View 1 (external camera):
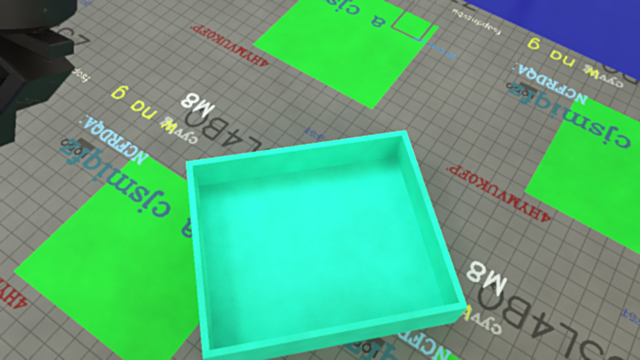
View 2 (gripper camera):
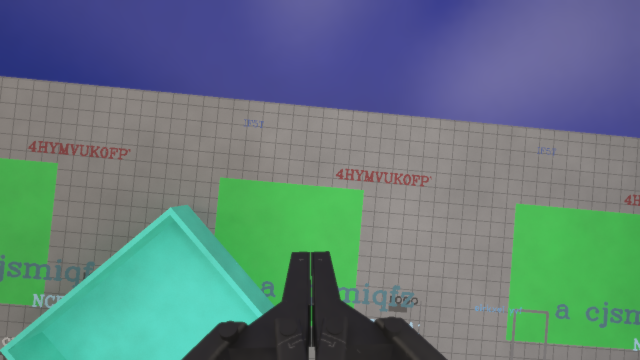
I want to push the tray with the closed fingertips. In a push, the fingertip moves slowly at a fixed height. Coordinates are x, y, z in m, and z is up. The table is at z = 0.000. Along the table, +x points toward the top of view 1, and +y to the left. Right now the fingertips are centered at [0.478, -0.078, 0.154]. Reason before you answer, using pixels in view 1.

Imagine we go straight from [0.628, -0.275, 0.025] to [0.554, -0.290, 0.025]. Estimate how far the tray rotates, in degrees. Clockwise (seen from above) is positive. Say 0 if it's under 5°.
Center of mass: [316, 243]
Path: [372, 88] to [397, 165]
Looking along the push, its line passes 0.069 m left of the center of mass.
Pushing on the left turns it clockwise.
Answer: 13
